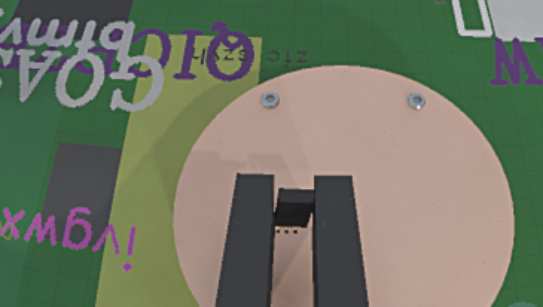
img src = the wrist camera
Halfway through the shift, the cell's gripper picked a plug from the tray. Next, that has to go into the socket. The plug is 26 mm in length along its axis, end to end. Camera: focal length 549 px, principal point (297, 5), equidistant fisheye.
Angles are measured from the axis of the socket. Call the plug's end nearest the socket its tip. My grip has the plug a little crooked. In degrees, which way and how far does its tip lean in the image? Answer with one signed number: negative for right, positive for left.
4°
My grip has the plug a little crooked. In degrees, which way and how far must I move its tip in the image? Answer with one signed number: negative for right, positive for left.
-4°
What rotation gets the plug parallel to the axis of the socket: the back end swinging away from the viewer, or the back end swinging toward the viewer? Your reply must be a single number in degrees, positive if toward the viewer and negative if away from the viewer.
0
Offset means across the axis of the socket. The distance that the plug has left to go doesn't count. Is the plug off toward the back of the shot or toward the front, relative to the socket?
Toward the front
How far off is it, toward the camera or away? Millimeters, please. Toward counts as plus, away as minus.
+2.0 mm
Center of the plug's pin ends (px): (288, 228)
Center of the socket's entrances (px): (286, 231)
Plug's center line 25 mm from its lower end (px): (296, 196)
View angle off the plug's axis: 18 degrees
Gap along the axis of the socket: 9.3 mm
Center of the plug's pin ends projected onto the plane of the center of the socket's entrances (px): (288, 237)
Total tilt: 4 degrees
